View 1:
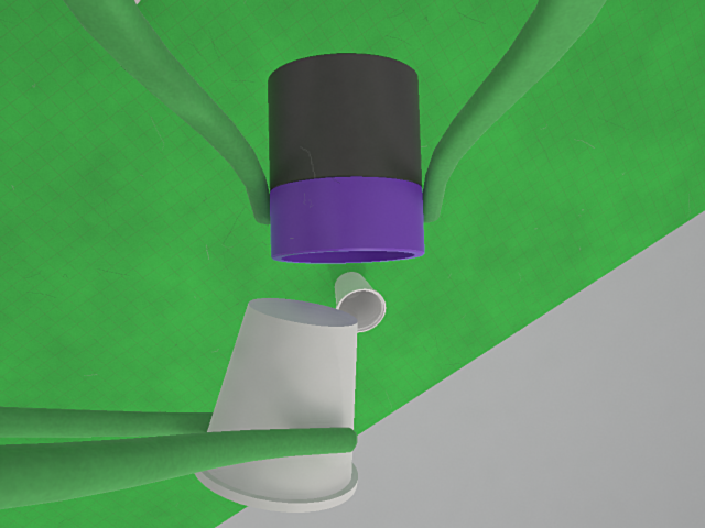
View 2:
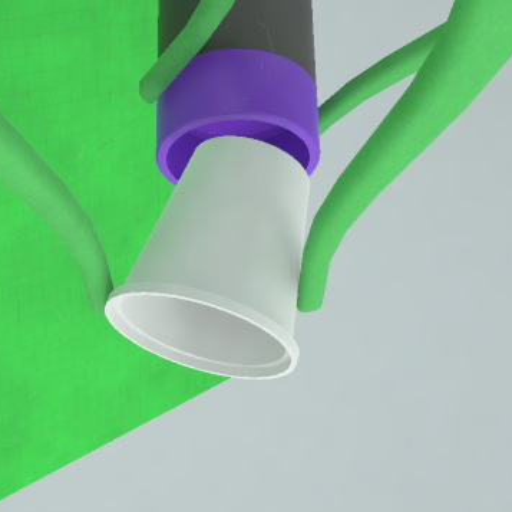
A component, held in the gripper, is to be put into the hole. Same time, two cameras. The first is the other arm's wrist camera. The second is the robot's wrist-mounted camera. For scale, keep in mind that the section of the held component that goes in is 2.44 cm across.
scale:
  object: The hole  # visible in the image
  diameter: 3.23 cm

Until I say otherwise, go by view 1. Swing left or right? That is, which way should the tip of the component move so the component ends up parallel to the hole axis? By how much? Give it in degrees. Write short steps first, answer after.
Tip at [303, 311]
30 mm back along its center line: [280, 439]
If it were straight, that would be at [306, 449]
The difference has a component of 26.9 px left
At about 4.52 px/mm, that's 26.9 / 4.52 = 6.0 mm
Its back end leans asin(6.0 / 30) = 12° that way, so its tip points right
Answer: left, 12°
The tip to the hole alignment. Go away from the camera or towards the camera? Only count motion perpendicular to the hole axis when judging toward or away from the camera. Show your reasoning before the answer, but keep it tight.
View 1: tip at [303, 311], hole at [347, 257]
View 2: tip at [250, 172], hole at [237, 161]
Let g be the gap along the axis, d the offset away from view 1's camera, and s the offset to the right in view 1
s ≈ -10.6 mm
In view 1 it looks 11.7 mm out along the axis: 1.0 g + 0.09 d = 11.7
In view 2 it looks 2.6 mm across the axis (right is positive): -0.75 d + 0.66 s = 2.6
Solving: g = 12.9 mm, d = -12.8 mm
Answer: away
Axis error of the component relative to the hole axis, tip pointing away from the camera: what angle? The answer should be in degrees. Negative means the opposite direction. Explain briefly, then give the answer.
If it were straight, the component would be seen about 90° from end-on
It's seen about 101° from end-on
Its back end leans 101 - 90 = 11° away from the camera, so its tip points towards the camera
Answer: -11
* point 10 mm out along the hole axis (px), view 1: [349, 298]
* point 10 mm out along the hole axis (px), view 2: [238, 200]
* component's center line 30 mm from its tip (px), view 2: [210, 304]
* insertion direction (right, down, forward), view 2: [-0.01, -0.94, 0.34]
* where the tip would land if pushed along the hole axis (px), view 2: [249, 118]
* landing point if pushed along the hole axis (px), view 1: [302, 253]
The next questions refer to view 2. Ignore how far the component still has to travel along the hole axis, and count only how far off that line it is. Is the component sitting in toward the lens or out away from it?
in
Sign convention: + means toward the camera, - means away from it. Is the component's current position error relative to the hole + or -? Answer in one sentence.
The error is +.
